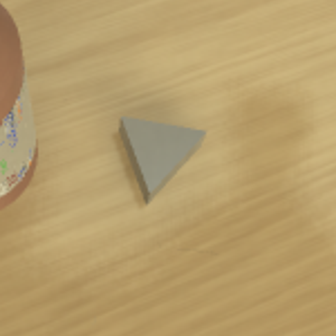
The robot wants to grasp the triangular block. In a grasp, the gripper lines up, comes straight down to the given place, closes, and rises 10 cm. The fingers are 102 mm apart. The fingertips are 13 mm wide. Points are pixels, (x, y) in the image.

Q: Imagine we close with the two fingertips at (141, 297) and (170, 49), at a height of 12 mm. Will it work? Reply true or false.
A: true
